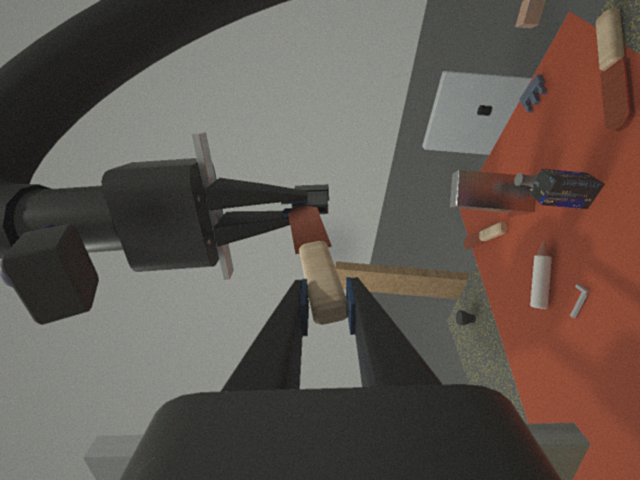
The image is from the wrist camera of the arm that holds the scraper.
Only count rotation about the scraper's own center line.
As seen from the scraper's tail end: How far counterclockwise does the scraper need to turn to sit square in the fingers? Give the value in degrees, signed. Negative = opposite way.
-6
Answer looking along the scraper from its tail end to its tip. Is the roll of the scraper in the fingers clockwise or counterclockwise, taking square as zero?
counterclockwise
